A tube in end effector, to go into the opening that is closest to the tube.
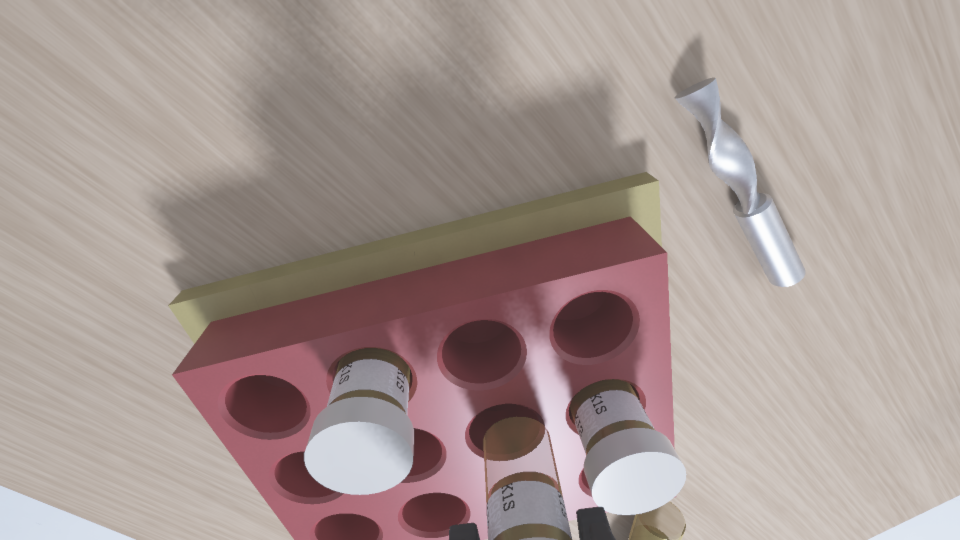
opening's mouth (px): (505, 433)
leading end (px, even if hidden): (516, 439)
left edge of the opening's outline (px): (469, 440)
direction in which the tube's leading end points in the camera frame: [-0.02, -0.45, 0.89]
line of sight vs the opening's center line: 49°
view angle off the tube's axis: 48°
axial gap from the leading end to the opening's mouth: 2.2 mm
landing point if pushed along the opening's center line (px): (515, 434)
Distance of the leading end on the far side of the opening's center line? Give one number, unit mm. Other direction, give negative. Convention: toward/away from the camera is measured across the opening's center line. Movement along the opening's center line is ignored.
+1.5
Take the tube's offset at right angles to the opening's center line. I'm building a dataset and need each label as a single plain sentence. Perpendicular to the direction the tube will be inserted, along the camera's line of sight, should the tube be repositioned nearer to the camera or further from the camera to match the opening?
It should be repositioned nearer to the camera.
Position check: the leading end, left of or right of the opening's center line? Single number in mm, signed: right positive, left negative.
+3.7
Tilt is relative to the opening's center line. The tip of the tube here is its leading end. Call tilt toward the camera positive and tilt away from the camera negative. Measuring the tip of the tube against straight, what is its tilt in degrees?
-2°
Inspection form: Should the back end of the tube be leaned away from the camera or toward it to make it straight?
The back end should be leaned 2° away from the camera.
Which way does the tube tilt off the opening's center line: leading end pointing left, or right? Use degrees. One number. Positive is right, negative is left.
+3
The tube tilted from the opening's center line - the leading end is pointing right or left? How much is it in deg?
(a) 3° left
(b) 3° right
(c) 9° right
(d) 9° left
b
